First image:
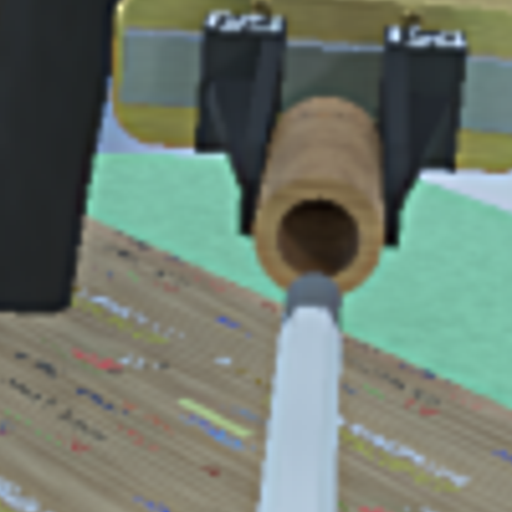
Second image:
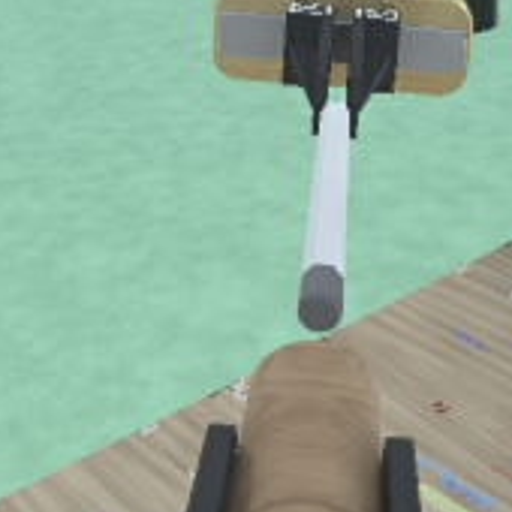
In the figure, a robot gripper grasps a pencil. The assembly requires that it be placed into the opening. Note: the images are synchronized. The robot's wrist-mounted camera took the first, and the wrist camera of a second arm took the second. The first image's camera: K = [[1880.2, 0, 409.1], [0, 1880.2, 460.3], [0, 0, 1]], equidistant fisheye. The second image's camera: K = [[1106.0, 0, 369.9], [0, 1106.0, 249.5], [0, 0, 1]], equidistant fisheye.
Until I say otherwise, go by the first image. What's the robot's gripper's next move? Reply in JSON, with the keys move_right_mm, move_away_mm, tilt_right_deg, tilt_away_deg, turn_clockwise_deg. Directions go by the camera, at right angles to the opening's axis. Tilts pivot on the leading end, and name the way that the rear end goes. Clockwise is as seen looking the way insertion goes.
{"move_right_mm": 0.0, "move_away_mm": 0.0, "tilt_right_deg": 0, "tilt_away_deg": 0, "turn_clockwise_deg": 0}
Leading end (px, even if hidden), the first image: [313, 298]
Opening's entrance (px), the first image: [318, 239]
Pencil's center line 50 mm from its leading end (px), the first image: [303, 431]
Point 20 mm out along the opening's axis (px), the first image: [315, 278]
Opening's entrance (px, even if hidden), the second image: [313, 397]
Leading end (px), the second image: [319, 314]
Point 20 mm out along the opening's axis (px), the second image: [317, 339]
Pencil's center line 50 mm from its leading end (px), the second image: [327, 214]
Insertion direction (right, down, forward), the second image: [0.01, 0.40, -0.91]
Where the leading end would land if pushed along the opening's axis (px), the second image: [313, 397]
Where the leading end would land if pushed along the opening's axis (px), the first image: [318, 239]
